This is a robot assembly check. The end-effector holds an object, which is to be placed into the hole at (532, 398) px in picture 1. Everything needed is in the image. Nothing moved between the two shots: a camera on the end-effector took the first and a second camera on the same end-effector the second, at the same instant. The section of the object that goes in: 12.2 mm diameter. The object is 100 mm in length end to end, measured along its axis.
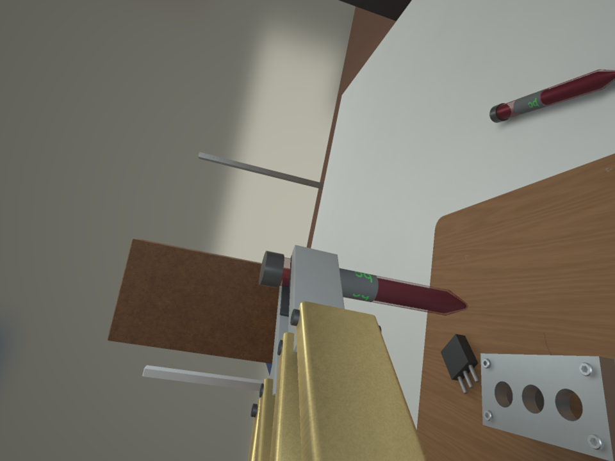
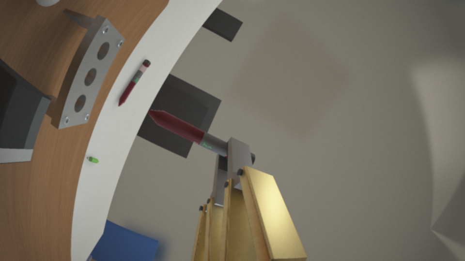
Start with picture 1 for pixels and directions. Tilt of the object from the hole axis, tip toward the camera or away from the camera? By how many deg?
Away, 1 degree
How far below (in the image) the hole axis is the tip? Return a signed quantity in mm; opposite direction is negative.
-38
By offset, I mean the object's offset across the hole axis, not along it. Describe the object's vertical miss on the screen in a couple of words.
Too far up
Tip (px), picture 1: [465, 306]
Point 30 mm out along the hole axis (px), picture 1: [479, 391]
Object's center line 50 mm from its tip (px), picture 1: [370, 288]
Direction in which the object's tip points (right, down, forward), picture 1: [0.95, 0.21, 0.21]
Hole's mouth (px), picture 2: [90, 77]
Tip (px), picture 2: [148, 111]
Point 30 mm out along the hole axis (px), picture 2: [125, 95]
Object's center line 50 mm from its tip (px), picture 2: [202, 138]
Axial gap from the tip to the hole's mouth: 42 mm
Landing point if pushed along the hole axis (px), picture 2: [108, 90]
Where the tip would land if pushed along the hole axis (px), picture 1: [538, 320]
